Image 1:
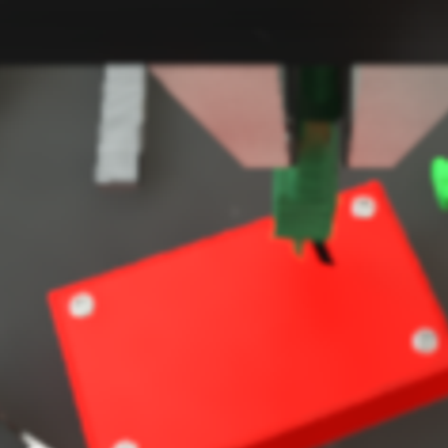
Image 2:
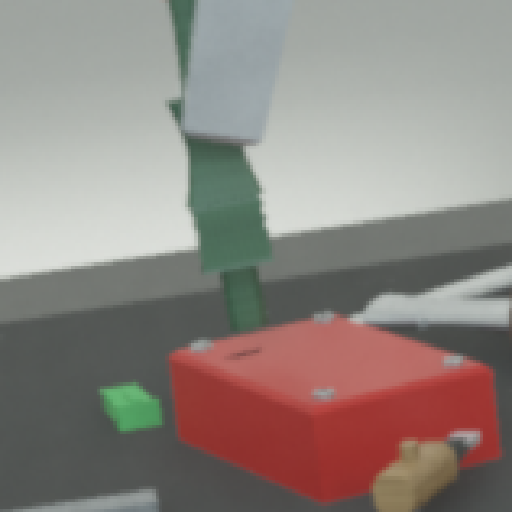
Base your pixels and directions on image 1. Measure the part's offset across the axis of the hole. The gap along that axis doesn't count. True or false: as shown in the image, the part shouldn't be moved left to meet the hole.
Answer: True

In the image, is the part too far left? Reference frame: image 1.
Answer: Yes

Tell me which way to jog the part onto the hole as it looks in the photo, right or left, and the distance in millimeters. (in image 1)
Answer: Right, 4.4 millimeters

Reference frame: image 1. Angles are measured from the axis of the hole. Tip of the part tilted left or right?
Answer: Left

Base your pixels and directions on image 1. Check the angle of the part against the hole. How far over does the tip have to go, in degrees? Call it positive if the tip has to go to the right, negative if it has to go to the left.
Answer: +5°

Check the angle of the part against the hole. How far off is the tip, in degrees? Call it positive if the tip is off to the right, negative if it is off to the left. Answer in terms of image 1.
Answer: -5°

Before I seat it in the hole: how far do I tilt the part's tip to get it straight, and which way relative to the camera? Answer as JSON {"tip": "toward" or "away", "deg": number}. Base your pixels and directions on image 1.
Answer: {"tip": "away", "deg": 3}

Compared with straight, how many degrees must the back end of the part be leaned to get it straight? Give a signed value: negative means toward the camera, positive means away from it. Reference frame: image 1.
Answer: -3°

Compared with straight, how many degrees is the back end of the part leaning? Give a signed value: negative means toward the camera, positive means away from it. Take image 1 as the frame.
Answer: +3°

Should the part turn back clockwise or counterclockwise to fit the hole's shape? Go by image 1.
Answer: counterclockwise

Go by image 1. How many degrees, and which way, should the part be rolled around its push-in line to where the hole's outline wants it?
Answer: 21° counterclockwise.

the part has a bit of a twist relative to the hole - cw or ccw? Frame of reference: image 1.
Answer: cw

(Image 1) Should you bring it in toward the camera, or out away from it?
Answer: Out away from it

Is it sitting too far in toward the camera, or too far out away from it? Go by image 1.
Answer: Too far in toward the camera

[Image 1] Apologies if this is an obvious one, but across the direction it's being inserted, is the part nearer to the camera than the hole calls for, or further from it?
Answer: nearer
